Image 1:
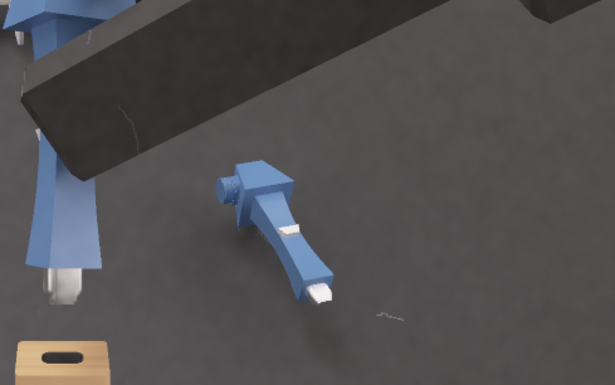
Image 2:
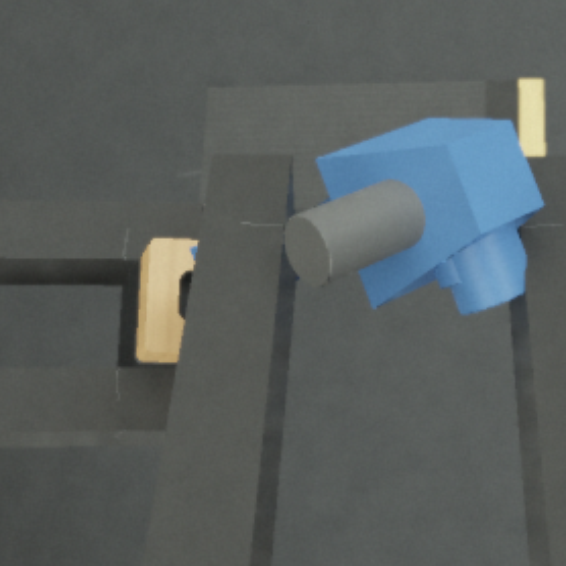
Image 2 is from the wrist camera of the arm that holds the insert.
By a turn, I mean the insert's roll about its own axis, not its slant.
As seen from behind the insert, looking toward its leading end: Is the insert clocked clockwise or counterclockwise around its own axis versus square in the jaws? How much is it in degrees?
27 degrees counterclockwise
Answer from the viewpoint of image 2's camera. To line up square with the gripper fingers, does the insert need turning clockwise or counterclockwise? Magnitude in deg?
27 degrees clockwise
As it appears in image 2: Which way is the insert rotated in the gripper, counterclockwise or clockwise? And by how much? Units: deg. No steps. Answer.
27 degrees counterclockwise
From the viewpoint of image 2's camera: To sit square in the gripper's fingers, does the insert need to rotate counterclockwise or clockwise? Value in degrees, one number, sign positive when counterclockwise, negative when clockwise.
-27
